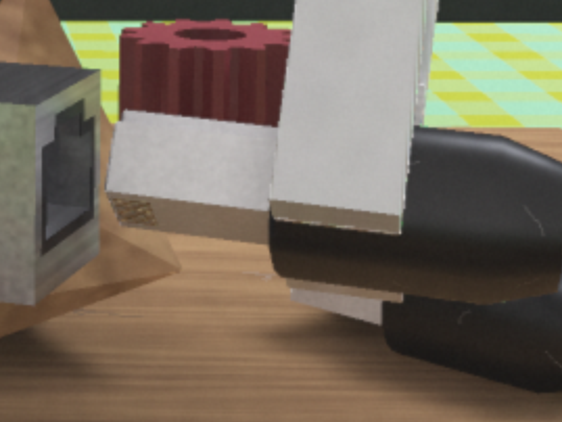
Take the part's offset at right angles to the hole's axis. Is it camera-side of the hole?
No.
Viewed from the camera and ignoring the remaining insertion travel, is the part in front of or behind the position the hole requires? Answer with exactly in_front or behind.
behind
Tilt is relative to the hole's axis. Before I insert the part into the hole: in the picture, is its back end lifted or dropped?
Dropped
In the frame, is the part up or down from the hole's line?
It's up from the line in the frame.
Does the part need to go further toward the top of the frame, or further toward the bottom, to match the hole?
Further toward the bottom
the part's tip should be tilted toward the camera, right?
no
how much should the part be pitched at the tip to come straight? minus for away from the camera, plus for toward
-8°
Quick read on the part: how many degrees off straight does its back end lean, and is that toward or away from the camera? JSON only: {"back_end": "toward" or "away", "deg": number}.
{"back_end": "away", "deg": 8}
